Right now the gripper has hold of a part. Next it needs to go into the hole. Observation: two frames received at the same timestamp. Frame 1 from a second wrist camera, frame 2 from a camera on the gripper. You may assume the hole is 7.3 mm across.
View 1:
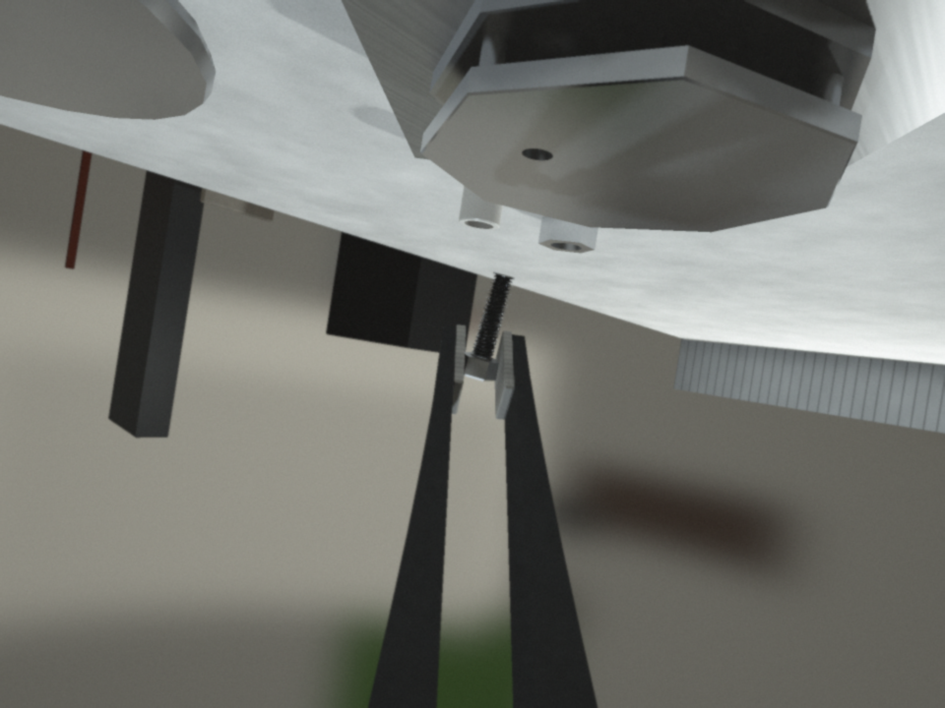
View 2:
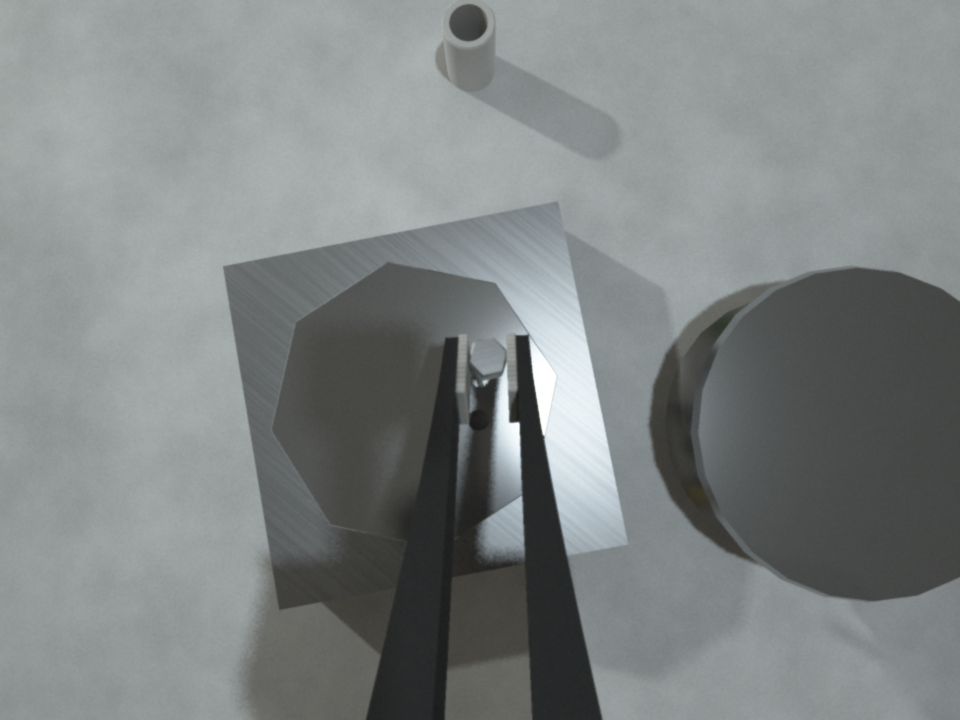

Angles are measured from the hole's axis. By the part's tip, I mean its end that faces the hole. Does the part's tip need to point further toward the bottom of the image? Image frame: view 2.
No

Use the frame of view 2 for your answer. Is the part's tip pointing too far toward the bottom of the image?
Yes

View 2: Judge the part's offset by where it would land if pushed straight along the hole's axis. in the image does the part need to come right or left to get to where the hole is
left

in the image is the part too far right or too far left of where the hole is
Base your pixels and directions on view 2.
too far right

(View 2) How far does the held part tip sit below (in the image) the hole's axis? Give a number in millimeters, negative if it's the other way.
-13.7

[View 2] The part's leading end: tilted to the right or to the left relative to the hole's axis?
left

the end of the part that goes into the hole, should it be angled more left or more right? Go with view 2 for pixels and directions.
right
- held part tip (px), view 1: (504, 274)
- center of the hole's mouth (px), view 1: (537, 154)
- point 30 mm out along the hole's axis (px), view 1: (517, 283)
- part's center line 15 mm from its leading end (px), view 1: (488, 331)
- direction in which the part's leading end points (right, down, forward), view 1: [0.26, -0.95, -0.15]
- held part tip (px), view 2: (480, 377)
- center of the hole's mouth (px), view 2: (478, 420)
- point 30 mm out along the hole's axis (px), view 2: (476, 425)
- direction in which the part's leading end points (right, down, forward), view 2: [-0.07, 0.22, 0.97]
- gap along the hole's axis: 26.5 mm
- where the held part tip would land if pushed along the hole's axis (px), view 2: (481, 379)
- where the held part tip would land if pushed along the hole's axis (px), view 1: (520, 171)

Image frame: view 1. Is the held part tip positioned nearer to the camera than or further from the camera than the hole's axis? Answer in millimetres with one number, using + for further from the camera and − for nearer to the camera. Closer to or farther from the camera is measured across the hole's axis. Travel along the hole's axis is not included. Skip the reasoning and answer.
13.3

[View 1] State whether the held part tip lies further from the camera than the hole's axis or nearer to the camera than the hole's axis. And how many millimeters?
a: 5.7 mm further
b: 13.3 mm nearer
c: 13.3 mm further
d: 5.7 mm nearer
c
